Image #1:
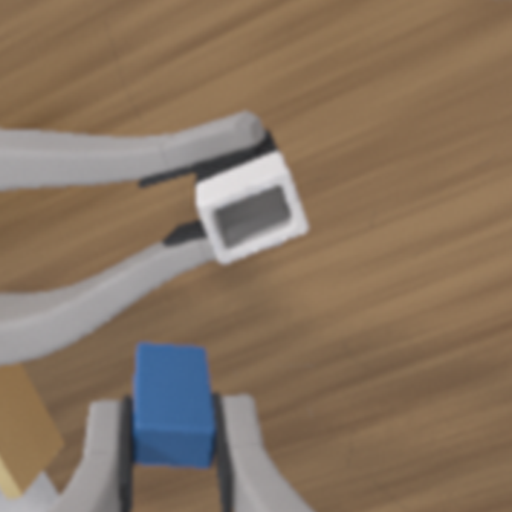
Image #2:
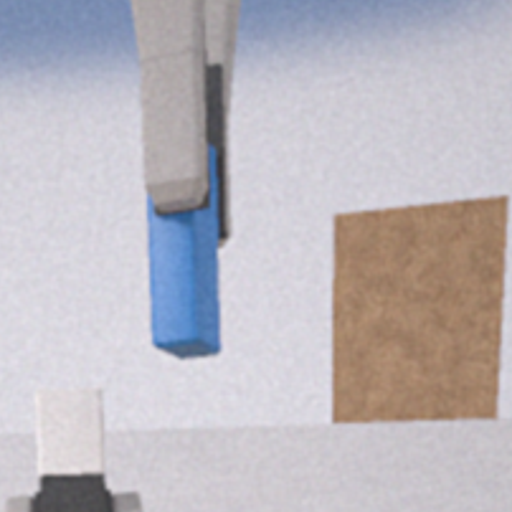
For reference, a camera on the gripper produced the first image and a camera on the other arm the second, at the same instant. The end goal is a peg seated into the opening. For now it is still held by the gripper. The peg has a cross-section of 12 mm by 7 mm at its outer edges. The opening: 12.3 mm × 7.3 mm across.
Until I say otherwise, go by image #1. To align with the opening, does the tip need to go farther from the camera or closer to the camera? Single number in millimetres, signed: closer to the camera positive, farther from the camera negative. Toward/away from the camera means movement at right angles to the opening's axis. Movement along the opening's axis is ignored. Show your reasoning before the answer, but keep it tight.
Image #1: tip at [170, 361], opening at [253, 218]
Image #2: tip at [187, 352], opening at [69, 393]
Let g be the gap along the axis, d the offset away from image #1's camera, and s the offset to the right in image #1
s ≈ -16.5 mm
In image #1 it looks 19.4 mm out along the axis: 0.29 g + 0.94 d + 0.18 s = 19.4
In image #2 it looks 5.3 mm out along the axis: 0.99 g + 0.03 d - 0.11 s = 5.3
Solving: g = 2.8 mm, d = 22.9 mm
Answer: 22.9
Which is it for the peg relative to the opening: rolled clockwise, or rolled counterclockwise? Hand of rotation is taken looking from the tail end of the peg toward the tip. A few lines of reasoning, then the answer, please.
Across its tip, its midline runs from [139, 359] to [200, 363]
Matched to the opening, that would run from [142, 372] to [198, 350]
So it's rolled about 27° clockwise
Answer: clockwise
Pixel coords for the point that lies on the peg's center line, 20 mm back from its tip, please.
[172, 414]
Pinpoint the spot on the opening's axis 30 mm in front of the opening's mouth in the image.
[270, 281]
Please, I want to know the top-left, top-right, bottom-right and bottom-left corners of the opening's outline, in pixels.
[210, 212], [281, 184], [296, 225], [226, 252]
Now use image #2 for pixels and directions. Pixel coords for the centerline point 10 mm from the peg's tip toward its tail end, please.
[185, 282]
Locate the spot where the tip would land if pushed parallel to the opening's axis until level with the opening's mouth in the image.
[188, 372]
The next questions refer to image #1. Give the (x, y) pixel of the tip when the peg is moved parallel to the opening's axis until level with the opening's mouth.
[170, 354]
